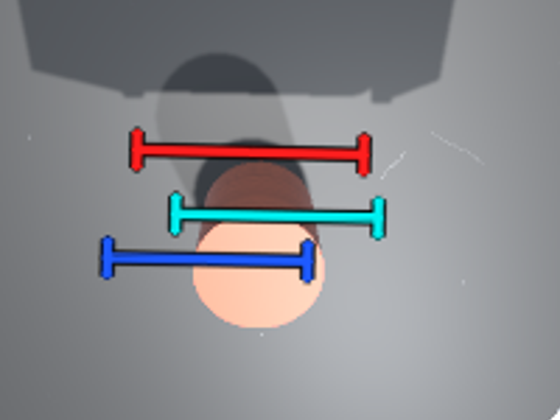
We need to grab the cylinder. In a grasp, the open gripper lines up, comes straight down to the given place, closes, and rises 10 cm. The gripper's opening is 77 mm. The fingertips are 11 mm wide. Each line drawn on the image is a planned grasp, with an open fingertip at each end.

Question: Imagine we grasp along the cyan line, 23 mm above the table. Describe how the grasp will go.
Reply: It's held firmly, and lifts cleanly.
